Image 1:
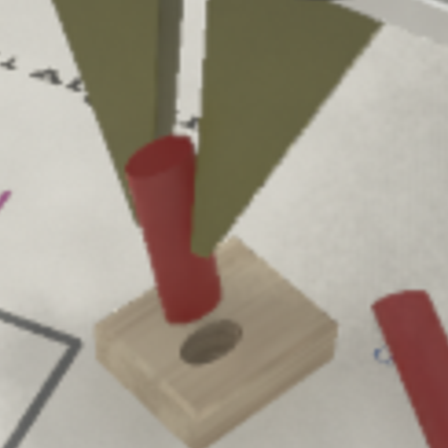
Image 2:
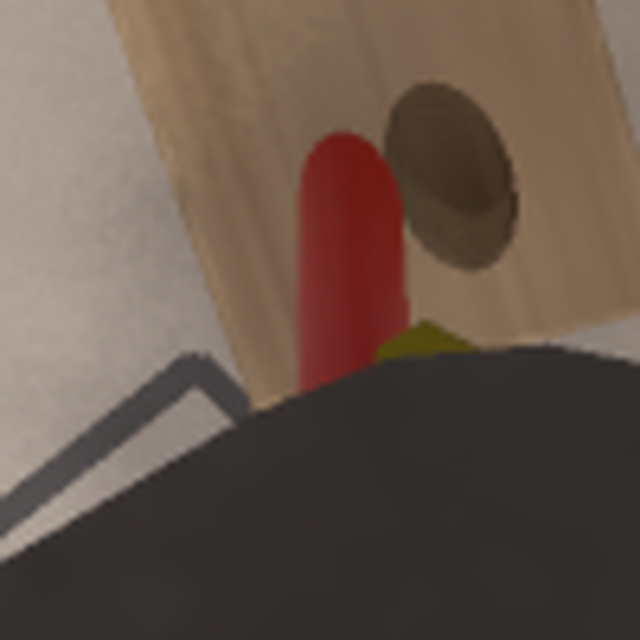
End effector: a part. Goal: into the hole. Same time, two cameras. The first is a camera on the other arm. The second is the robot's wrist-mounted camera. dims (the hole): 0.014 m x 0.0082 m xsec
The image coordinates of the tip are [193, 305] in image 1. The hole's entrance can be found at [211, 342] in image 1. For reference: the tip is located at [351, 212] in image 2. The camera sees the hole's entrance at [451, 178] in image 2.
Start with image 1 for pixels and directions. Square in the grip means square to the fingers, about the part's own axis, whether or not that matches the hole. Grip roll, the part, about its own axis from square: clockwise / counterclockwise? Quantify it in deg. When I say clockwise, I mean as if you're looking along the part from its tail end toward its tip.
Clockwise, 28°
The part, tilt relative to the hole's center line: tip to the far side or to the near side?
Far side
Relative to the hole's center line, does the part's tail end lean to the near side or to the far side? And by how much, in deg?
Near side, 8°
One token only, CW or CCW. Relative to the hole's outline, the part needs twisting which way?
CCW
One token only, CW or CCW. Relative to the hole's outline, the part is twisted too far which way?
CW
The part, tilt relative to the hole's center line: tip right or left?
Right
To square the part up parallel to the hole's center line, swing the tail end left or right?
Right
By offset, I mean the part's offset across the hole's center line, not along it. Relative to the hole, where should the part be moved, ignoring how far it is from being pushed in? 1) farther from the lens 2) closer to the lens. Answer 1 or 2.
2
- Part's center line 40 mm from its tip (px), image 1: [164, 176]
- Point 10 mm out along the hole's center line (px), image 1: [212, 308]
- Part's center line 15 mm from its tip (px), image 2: [354, 348]
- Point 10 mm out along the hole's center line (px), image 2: [448, 238]
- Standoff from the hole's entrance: 0.0042 m
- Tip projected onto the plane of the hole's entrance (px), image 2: [355, 187]
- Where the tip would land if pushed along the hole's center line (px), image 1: [193, 319]
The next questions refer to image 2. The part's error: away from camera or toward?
Away from the camera.
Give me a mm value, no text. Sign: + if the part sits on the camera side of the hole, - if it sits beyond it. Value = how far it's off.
-1.4
